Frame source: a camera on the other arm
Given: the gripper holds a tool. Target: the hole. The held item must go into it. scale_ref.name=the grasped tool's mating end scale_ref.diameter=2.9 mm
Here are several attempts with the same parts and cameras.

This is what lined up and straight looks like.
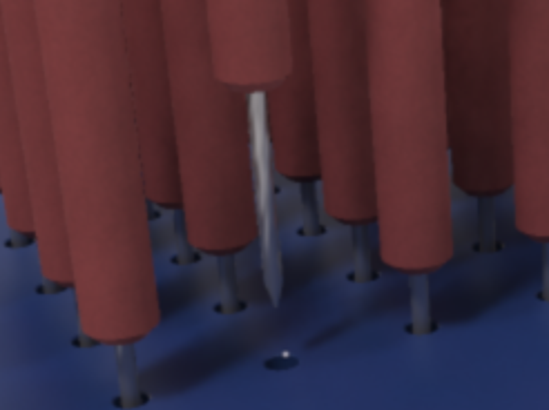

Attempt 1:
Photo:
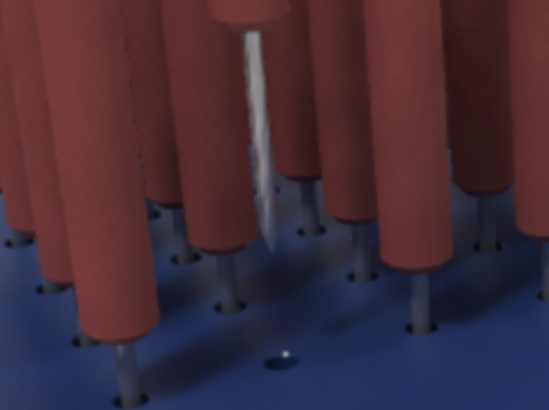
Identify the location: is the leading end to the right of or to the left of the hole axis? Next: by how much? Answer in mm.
right, 0.2 mm
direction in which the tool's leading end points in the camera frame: [0.04, 0.92, 0.40]

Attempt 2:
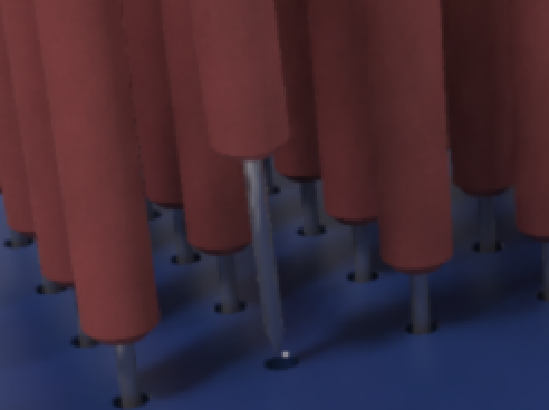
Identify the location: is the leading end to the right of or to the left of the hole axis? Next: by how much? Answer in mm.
left, 0.5 mm
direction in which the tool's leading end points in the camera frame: [0.04, 0.85, 0.52]

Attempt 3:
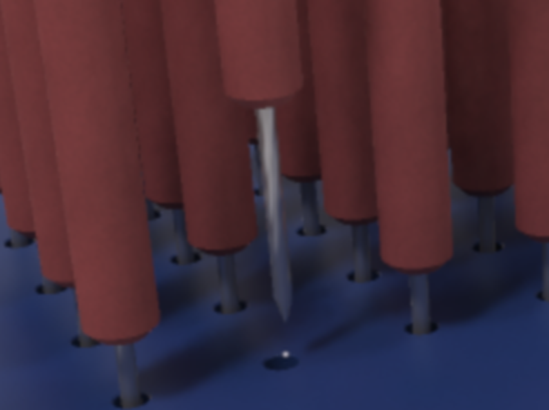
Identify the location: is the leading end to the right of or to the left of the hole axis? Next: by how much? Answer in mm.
right, 1.2 mm
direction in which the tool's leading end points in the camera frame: [0.04, 0.92, 0.39]

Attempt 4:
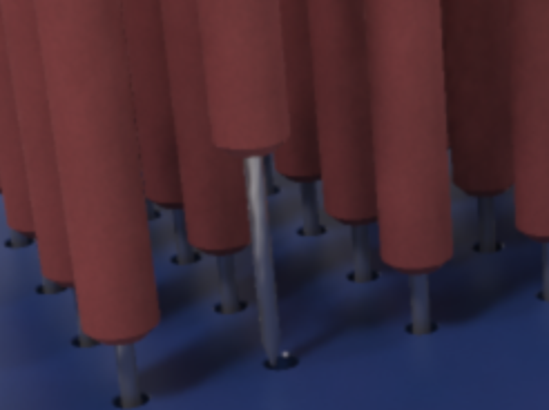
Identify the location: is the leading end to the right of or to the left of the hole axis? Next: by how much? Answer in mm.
left, 1.3 mm
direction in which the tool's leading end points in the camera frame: [0.04, 0.92, 0.40]

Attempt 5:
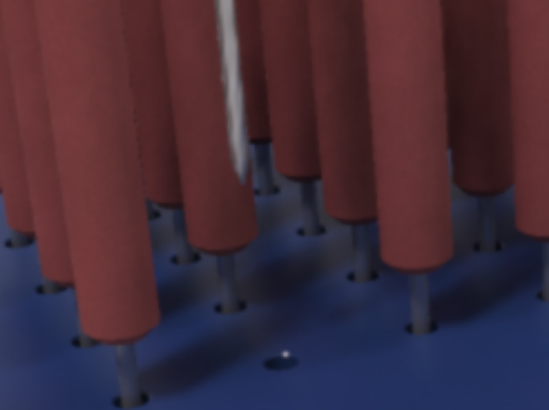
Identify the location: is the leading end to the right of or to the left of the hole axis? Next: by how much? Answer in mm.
left, 3.1 mm
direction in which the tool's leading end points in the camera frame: [0.04, 0.92, 0.39]

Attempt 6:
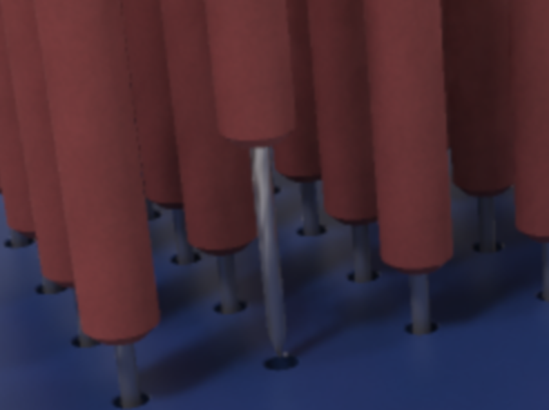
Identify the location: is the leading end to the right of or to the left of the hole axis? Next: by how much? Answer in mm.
left, 0.2 mm
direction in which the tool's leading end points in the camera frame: [0.04, 0.92, 0.39]

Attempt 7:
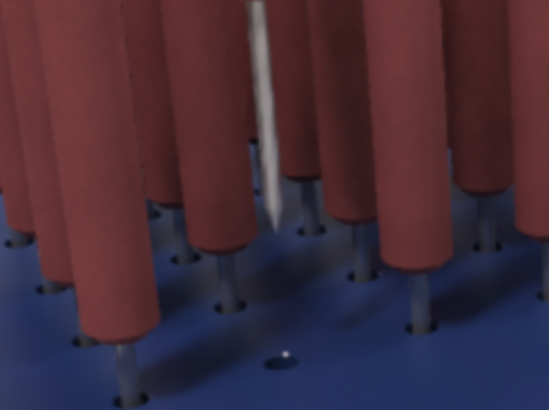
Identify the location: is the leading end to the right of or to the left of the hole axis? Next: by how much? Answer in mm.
right, 1.2 mm
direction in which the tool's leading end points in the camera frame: [0.05, 0.96, 0.28]
